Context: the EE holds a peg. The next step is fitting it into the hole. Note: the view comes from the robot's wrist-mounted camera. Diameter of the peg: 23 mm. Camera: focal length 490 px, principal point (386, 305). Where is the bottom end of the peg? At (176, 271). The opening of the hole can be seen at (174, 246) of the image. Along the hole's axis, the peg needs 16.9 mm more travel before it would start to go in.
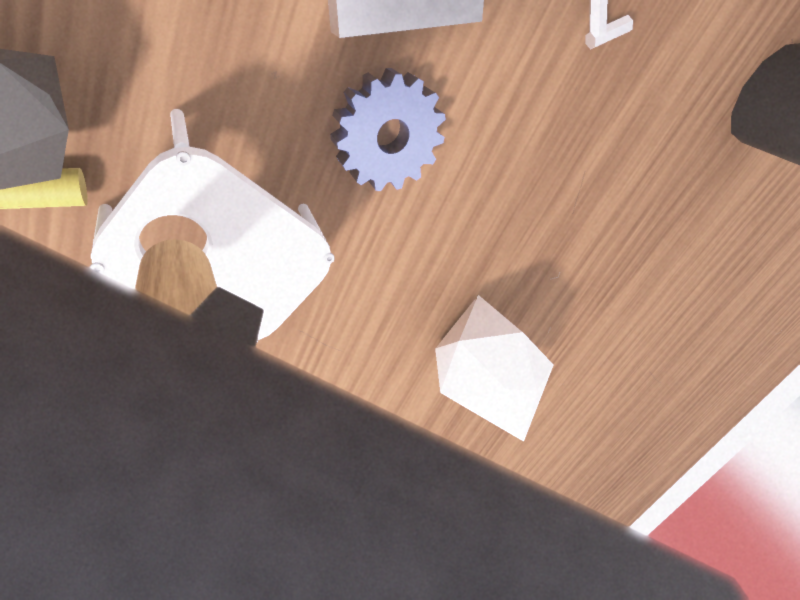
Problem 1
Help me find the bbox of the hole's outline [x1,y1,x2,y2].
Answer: [138, 216, 208, 273]
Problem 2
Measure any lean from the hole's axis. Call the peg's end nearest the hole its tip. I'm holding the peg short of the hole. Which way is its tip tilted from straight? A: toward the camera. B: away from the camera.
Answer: B
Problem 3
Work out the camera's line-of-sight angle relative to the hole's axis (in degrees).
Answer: 29.6°
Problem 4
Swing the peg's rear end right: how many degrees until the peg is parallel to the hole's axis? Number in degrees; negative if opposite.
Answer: 0.4
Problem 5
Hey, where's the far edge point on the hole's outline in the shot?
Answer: (176, 273)
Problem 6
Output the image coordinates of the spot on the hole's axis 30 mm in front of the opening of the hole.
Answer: (178, 292)
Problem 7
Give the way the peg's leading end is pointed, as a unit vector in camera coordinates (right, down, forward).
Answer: [-0.38, -0.33, 0.86]
